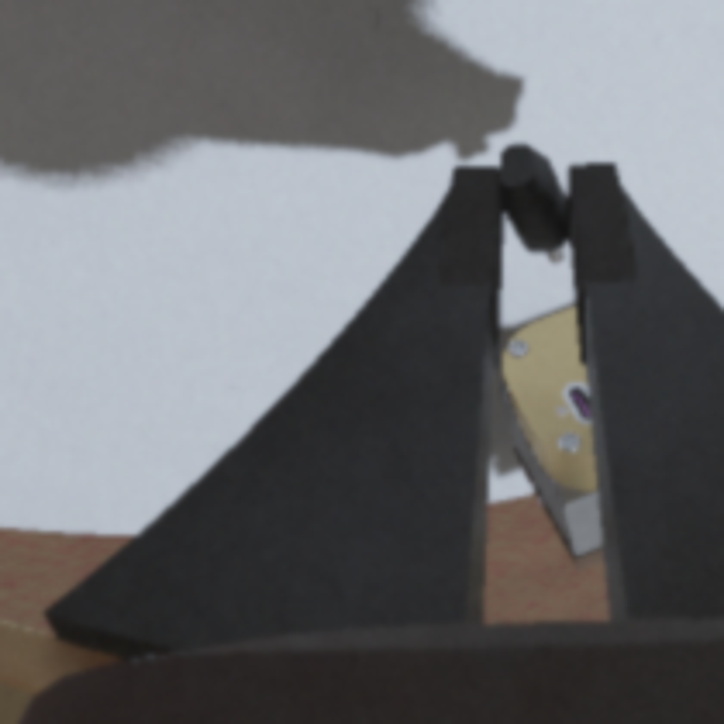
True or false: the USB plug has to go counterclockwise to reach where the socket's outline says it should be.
True.
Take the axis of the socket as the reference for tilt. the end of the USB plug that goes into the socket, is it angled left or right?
right
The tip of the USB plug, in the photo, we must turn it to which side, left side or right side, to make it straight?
left
